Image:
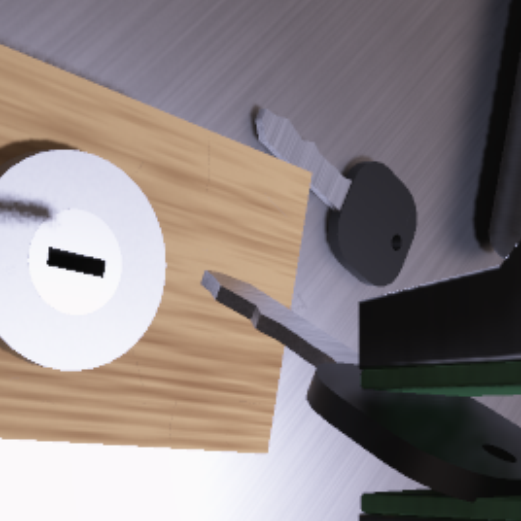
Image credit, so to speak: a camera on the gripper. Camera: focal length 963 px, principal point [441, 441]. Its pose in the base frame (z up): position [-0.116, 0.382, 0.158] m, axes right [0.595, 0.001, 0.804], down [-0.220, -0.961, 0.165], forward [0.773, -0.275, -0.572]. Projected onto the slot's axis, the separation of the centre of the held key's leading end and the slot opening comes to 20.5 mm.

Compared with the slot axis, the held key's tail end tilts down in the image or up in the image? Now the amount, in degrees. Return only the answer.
down, 19 deg
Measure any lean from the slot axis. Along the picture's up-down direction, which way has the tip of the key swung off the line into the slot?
Upward
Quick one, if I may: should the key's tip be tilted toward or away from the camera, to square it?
Toward
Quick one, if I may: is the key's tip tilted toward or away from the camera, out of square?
Away
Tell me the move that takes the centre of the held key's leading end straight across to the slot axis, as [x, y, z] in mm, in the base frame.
[-6.4, 1.3, 0.0]
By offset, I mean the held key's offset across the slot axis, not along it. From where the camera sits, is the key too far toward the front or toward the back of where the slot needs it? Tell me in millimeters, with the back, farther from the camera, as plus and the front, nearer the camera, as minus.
+6.5 mm
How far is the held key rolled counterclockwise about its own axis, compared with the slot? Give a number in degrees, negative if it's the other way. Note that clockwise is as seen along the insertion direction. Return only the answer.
+3
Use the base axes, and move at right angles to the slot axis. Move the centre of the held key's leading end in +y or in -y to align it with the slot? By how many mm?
+y, 1.3 mm
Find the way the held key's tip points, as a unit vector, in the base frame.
[0.08, 0.31, -0.95]
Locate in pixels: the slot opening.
[76, 262]
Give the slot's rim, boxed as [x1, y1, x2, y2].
[46, 246, 106, 278]
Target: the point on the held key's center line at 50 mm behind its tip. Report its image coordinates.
[485, 460]
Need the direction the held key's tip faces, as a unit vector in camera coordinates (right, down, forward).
[-0.71, -0.48, 0.52]
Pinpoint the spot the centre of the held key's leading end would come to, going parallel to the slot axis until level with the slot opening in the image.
[116, 268]
